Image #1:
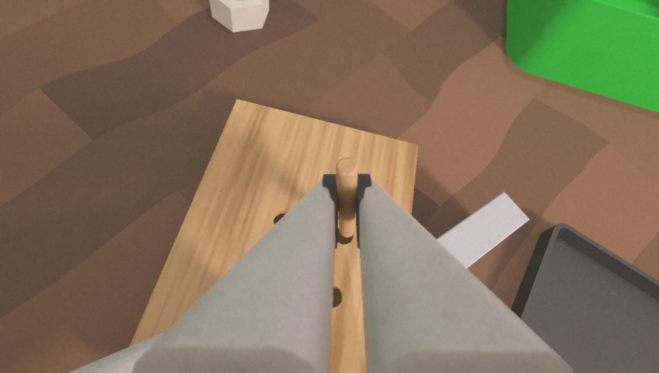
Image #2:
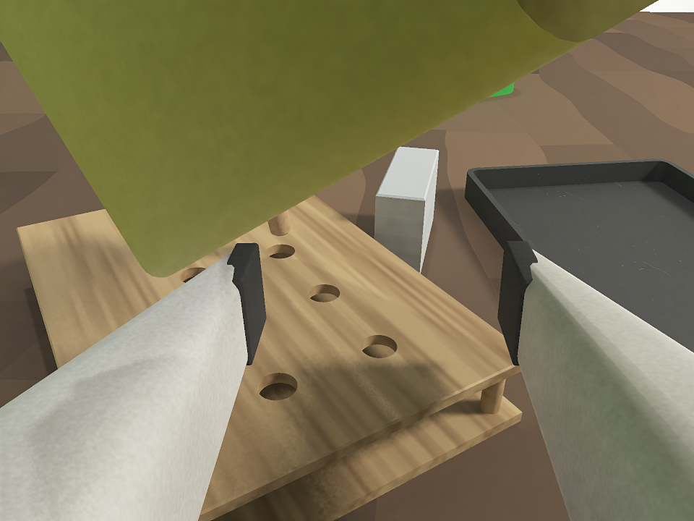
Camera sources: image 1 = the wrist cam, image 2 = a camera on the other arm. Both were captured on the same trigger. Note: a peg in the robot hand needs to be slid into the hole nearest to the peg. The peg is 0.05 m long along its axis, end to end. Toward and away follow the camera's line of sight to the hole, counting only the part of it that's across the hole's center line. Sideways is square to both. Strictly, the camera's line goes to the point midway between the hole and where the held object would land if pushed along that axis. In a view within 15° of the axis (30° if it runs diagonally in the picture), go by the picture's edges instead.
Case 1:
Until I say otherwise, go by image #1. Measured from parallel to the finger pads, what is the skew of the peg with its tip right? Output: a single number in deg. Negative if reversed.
0
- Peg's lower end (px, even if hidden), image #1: [347, 230]
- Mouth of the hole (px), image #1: [343, 234]
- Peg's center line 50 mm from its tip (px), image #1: [346, 165]
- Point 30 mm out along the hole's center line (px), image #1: [358, 205]
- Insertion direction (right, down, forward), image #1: [-0.14, 0.46, 0.87]
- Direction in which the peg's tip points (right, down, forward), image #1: [0.04, 0.48, 0.88]
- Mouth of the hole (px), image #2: [280, 251]
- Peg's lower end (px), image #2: [281, 231]
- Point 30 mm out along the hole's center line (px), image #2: [274, 154]
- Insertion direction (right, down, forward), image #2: [-0.01, 0.86, 0.51]
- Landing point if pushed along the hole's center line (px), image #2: [282, 252]
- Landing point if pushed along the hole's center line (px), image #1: [344, 236]
